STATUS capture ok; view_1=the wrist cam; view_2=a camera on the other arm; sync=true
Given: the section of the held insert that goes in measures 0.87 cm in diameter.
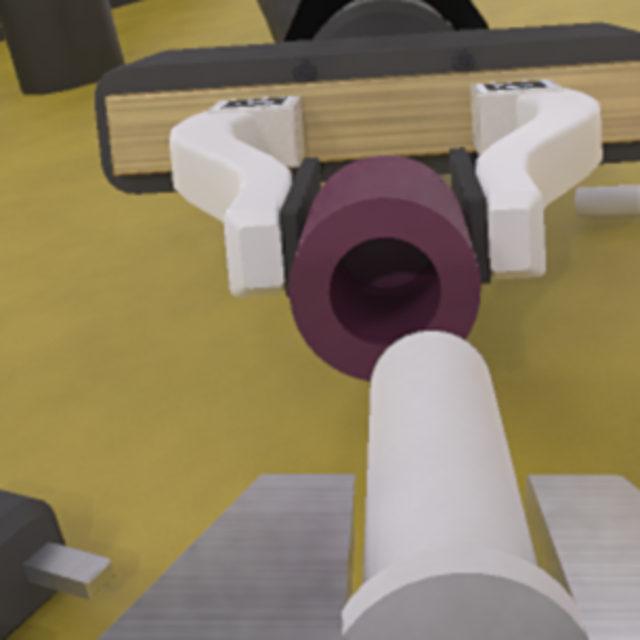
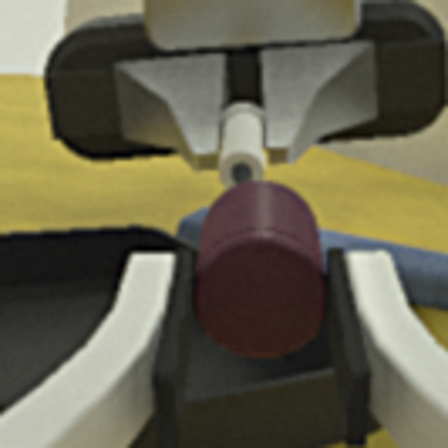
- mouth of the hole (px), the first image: (385, 291)
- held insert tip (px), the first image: (431, 389)
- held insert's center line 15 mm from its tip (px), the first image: (441, 490)
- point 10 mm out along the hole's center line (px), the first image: (384, 325)
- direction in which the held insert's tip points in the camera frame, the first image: [-0.02, -0.16, 0.99]
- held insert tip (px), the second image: (241, 173)
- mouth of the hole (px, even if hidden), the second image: (260, 234)
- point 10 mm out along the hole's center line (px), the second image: (260, 212)
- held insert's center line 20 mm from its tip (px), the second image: (242, 144)
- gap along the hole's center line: 28 mm
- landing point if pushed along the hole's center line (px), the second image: (238, 228)
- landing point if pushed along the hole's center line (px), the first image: (420, 277)

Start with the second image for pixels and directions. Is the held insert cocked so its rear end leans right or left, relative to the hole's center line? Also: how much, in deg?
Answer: 0°

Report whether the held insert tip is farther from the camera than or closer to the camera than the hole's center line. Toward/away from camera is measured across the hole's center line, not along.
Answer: closer

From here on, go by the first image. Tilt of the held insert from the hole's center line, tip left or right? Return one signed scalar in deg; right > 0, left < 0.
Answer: 0
